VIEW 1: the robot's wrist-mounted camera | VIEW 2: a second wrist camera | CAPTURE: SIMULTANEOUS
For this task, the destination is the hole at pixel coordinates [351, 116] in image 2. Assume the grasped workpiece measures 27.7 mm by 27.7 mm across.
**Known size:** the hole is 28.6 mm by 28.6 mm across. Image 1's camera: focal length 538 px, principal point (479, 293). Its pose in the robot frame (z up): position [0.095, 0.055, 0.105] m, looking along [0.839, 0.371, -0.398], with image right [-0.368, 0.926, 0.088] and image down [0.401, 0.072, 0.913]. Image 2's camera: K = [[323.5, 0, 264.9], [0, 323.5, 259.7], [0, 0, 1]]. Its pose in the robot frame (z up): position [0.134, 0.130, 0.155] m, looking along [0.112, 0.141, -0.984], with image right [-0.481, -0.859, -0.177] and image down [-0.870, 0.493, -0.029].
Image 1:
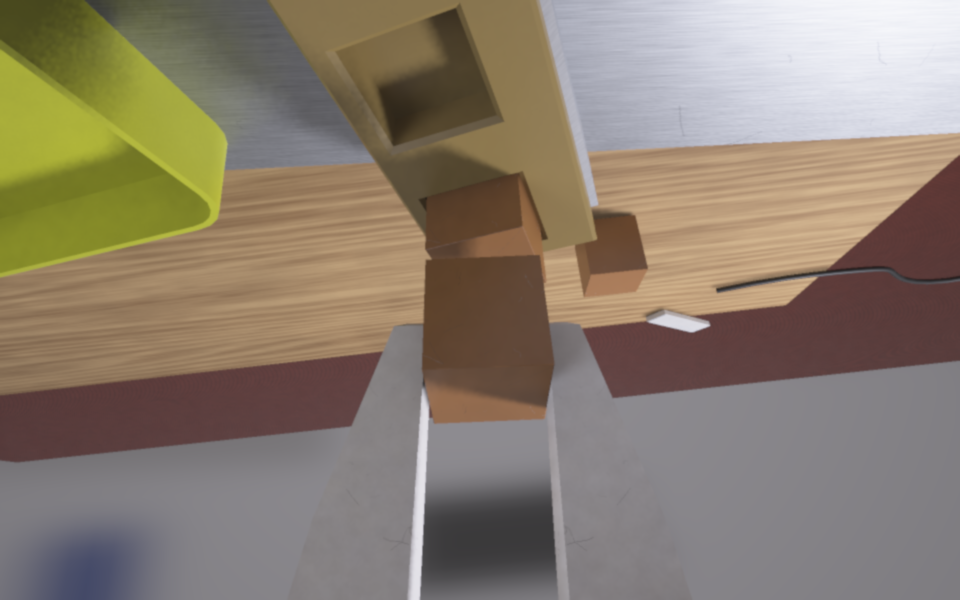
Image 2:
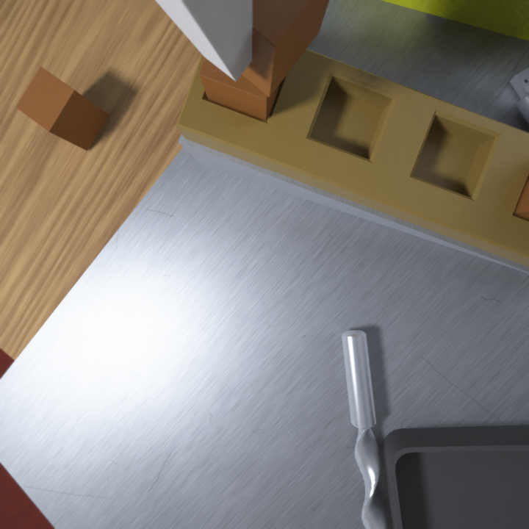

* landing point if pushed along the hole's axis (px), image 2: (263, 84)
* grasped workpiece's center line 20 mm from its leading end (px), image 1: (486, 357)
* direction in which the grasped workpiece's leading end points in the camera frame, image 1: [-0.03, -0.80, 0.60]
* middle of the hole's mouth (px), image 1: (420, 89)
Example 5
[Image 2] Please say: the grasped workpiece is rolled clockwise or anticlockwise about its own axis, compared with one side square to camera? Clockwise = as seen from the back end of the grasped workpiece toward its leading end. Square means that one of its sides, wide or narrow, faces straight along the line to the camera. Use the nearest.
clockwise
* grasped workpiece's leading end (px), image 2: (262, 38)
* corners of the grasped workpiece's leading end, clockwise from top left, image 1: (425, 259), (539, 254), (533, 318), (435, 322)
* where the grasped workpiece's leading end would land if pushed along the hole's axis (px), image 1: (480, 203)
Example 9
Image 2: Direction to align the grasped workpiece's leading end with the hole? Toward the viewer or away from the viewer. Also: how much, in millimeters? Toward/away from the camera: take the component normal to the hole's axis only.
2.8 mm toward
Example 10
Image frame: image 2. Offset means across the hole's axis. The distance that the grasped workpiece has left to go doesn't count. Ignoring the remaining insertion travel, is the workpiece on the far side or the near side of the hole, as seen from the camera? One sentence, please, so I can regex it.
It is on the far side.
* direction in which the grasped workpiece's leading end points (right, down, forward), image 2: [-0.04, -0.08, 1.00]
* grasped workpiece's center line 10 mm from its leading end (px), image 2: (263, 19)
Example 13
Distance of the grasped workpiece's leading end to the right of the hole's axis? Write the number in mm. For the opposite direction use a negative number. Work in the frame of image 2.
-41.3
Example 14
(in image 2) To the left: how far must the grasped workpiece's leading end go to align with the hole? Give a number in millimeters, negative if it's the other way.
-41.3
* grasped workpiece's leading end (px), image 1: (483, 291)
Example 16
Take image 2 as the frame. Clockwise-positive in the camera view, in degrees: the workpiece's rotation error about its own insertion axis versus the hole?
17.7°
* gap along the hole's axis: 31.1 mm
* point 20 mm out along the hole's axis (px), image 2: (365, 95)
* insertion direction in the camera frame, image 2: [0.00, -0.04, 1.00]
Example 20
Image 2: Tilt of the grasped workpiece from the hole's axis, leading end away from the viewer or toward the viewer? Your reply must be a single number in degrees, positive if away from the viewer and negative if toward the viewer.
1.6
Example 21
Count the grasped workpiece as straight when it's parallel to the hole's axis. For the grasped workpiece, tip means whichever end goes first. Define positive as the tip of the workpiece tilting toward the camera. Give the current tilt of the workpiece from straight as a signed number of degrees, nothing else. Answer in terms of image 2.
-1.6
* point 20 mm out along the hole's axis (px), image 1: (417, 147)
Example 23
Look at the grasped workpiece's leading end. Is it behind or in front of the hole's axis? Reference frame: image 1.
behind
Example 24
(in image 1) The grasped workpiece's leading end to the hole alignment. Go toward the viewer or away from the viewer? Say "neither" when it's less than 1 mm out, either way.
toward
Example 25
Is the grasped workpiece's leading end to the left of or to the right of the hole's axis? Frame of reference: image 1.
right
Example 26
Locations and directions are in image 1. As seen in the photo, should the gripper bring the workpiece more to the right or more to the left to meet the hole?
It should bring it more to the left.
